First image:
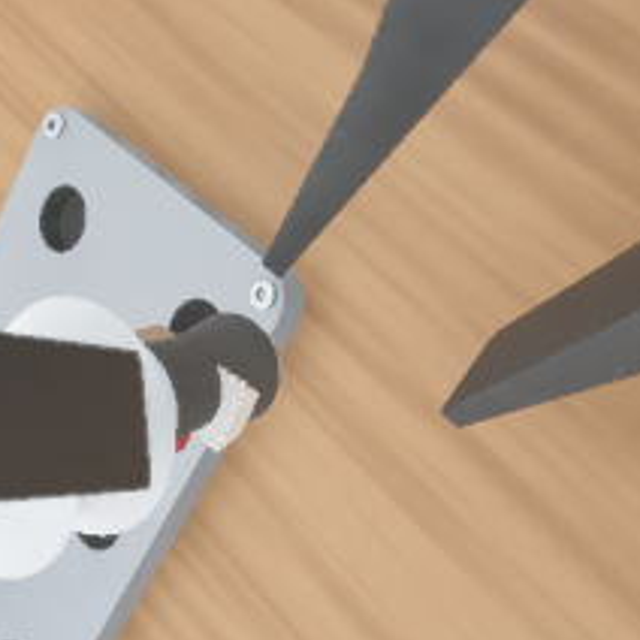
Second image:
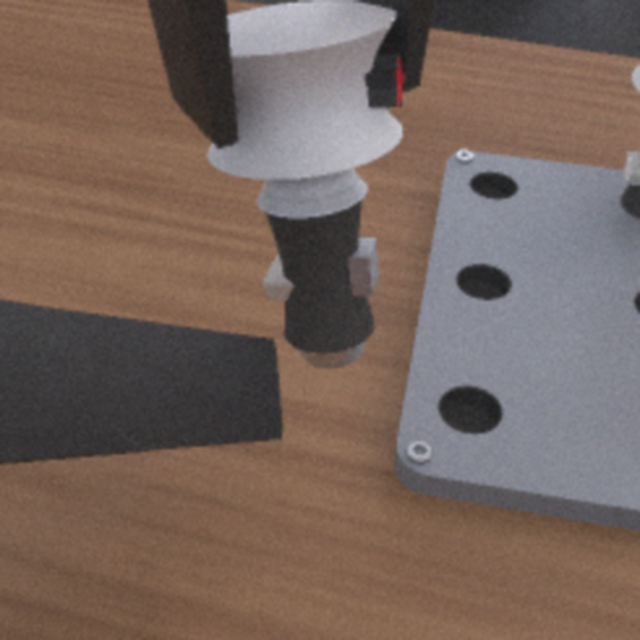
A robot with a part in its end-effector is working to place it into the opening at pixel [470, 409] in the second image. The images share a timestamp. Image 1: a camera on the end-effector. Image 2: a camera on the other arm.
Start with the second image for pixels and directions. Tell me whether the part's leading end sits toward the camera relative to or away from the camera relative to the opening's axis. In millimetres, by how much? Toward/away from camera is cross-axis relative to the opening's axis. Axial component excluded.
Toward, 12 mm
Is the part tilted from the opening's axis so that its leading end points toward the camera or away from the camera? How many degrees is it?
Toward, 10°
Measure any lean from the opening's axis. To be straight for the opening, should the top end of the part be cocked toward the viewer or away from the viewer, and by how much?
Toward the viewer, 10°
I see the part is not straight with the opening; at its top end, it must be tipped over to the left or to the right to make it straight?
It must be tipped to the right.
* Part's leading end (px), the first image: (251, 361)
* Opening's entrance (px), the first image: (195, 335)
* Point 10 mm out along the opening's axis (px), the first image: (164, 332)
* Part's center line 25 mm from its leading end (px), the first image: (162, 390)
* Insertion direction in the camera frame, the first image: [0.61, -0.02, 0.79]
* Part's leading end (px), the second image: (332, 351)
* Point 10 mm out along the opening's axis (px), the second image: (477, 380)
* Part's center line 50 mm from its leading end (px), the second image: (300, 109)
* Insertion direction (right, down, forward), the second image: [-0.03, 0.66, 0.75]
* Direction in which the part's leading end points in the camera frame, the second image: [0.11, 0.78, 0.61]
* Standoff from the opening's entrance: 26 mm
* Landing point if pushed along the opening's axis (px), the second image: (330, 430)
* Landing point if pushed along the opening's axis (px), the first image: (331, 368)
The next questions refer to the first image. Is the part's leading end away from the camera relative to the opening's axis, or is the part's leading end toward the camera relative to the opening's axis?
Toward
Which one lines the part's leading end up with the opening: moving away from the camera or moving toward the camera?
Away
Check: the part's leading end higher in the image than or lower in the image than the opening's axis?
Lower
